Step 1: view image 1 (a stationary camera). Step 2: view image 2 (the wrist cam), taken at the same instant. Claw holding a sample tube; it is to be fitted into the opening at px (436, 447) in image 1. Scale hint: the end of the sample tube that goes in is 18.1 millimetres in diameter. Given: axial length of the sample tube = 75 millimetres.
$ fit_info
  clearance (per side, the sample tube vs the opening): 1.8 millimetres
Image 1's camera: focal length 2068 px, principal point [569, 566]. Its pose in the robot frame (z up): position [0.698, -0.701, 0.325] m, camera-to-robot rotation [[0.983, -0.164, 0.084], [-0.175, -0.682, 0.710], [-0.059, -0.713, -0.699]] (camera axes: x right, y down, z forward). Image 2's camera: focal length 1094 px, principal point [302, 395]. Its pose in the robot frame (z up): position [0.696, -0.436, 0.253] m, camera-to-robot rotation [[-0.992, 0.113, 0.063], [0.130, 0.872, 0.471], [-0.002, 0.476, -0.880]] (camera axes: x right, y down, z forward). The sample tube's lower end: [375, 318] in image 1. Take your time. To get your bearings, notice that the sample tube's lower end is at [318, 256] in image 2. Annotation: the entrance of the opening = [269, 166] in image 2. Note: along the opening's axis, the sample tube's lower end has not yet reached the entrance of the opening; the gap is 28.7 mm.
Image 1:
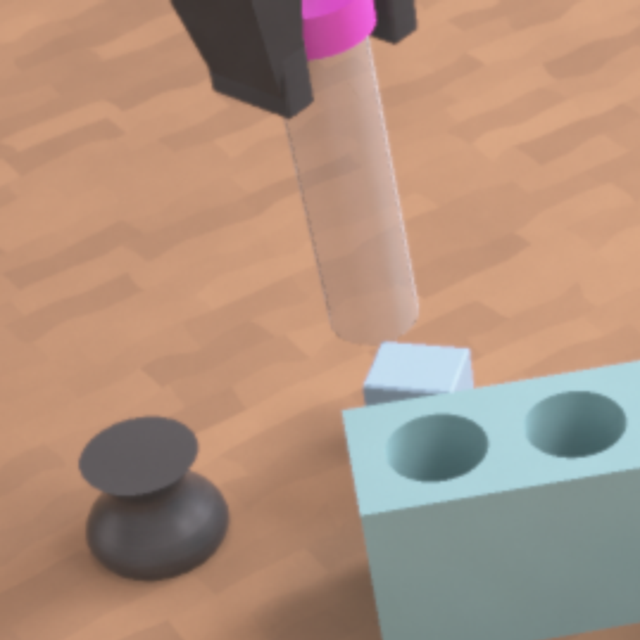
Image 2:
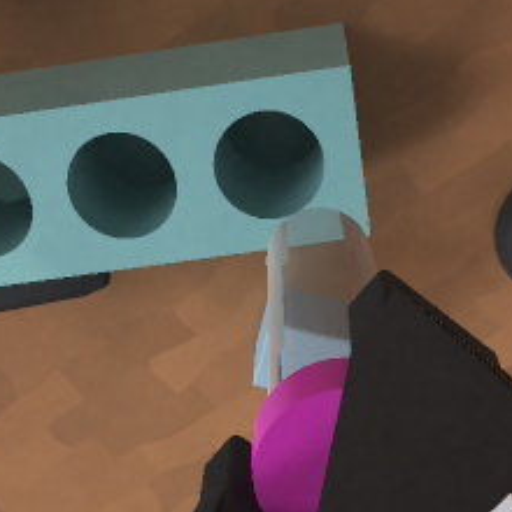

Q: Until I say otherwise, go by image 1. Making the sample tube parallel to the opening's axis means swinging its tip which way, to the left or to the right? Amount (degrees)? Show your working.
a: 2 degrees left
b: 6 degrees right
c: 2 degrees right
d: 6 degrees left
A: Tip at [375, 318]
50 mm back along its center line: [331, 108]
If it were straight, that would be at [340, 101]
The difference has a component of 10.2 px to the left
At about 5.49 px/mm, that's 10.2 / 5.49 = 1.9 mm
Its back end leans asin(1.9 / 50) = 2° that way, so its tip points to the right
=> a
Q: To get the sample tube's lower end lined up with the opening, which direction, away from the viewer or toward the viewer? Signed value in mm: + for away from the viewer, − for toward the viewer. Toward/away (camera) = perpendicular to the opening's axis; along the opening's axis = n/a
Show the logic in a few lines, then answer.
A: Image 1: tip at [375, 318], opening at [436, 447]
Image 2: tip at [318, 256], opening at [269, 166]
Let g be the gap along the axis, d the offset away from image 1's camera, and s the offset to the right in image 1
s ≈ -8.6 mm
In image 1 it looks 27.2 mm out along the axis: 0.76 g + 0.65 d + 0.01 s = 27.2
In image 2 it looks 14.4 mm out along the axis: 0.29 g + 0.94 d + 0.2 s = 14.4
Solving: g = 28.8 mm, d = 8.2 mm
=> -8.2
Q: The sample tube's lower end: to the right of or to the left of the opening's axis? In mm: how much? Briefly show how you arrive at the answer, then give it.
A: Tip at [375, 318], opening at [436, 447]
Gap along the axis ≈ 28.7 mm
Pushed straight in, it lands at [392, 427]
Its miss has a component of 41.2 px to the left
Scale that way ≈ 4.81 px/mm
Offset = 41.2 / 4.81 = 8.6 mm
=> left, 8.6 mm
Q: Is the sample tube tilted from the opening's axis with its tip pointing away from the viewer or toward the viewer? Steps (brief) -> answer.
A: If it were straight, the sample tube would be seen about 53° from end-on
It's seen about 51° from end-on
Its back end leans 53 - 51 = 2° toward the viewer, so its tip points away from the viewer
=> away
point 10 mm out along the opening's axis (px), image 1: [431, 410]
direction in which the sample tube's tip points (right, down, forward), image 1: [0.09, 0.68, 0.73]
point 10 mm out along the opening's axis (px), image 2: [267, 181]
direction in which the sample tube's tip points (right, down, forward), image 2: [-0.03, -0.44, 0.90]
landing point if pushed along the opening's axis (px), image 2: [317, 203]
